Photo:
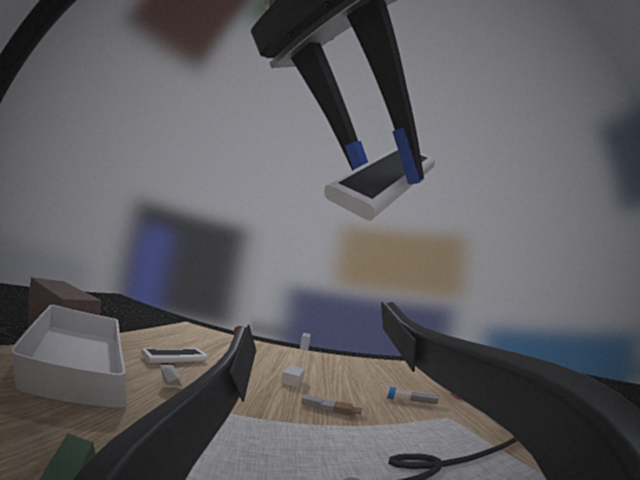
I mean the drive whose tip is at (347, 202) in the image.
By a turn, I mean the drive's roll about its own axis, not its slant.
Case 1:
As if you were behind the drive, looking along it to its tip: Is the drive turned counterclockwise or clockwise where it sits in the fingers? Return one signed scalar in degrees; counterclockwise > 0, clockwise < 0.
+31
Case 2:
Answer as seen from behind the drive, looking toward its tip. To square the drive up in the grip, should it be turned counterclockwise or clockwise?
Clockwise
